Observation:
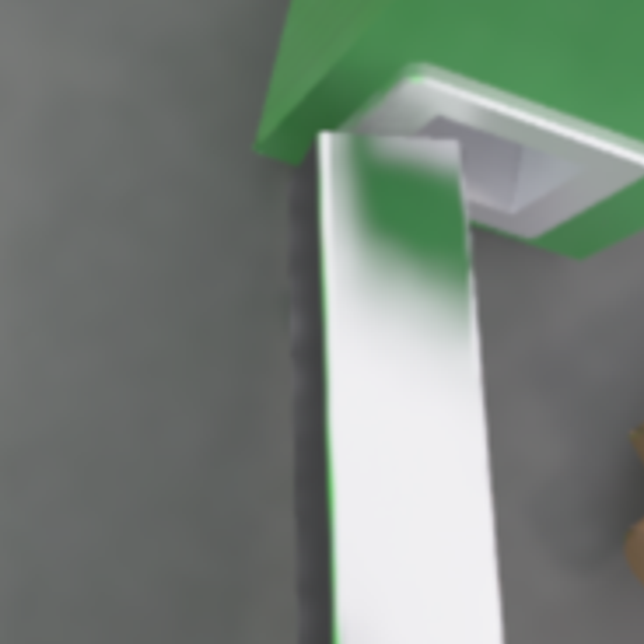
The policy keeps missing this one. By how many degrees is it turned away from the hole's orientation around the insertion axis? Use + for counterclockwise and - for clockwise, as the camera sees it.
7°

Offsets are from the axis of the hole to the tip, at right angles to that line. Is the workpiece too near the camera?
Yes

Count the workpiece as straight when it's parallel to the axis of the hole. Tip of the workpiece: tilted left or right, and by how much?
Left by 14°

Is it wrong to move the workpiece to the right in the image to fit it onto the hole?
No

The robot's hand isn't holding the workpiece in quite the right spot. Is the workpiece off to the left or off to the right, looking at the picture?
It's off to the left.
